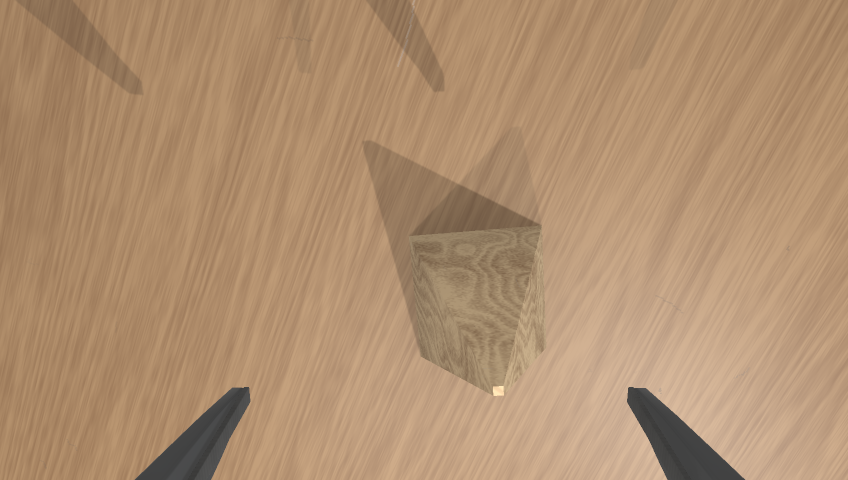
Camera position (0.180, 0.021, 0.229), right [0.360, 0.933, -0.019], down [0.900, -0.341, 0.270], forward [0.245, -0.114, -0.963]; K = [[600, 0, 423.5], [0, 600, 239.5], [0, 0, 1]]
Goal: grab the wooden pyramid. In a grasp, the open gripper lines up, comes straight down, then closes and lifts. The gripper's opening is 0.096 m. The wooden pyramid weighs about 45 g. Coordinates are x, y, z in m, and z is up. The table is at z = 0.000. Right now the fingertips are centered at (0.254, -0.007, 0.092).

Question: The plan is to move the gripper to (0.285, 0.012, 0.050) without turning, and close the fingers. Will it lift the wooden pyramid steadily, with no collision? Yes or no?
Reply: No
